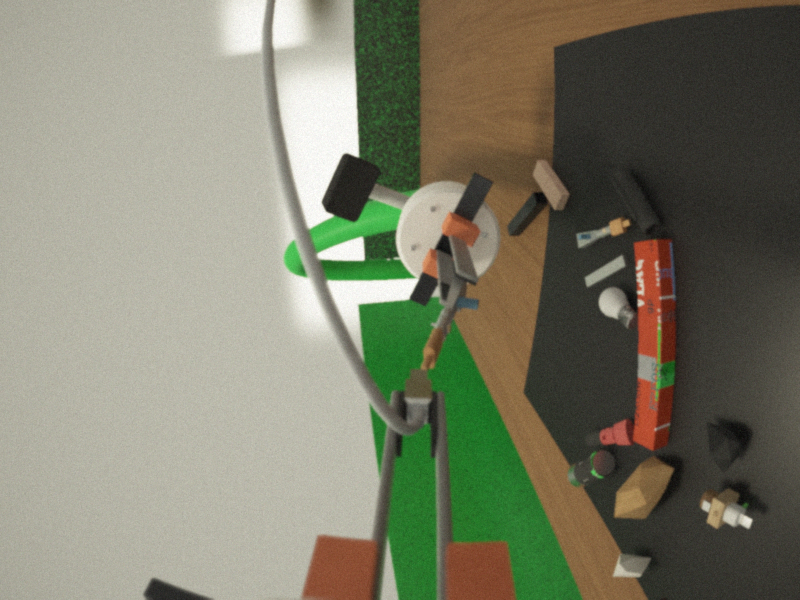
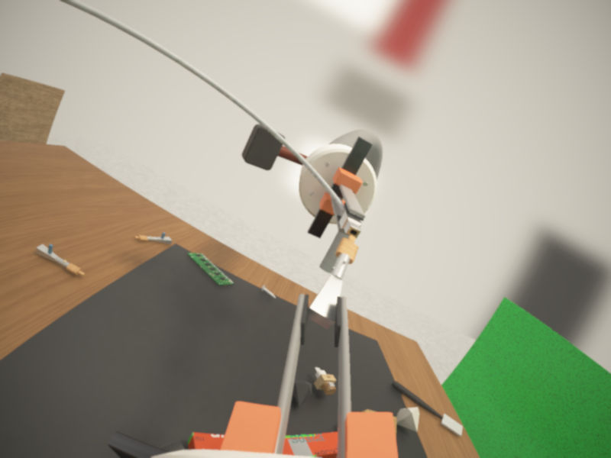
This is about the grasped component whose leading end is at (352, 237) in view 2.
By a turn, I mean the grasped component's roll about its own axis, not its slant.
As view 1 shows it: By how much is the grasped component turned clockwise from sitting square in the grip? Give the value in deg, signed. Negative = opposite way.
-25.3
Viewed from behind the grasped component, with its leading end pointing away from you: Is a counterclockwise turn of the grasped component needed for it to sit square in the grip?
yes
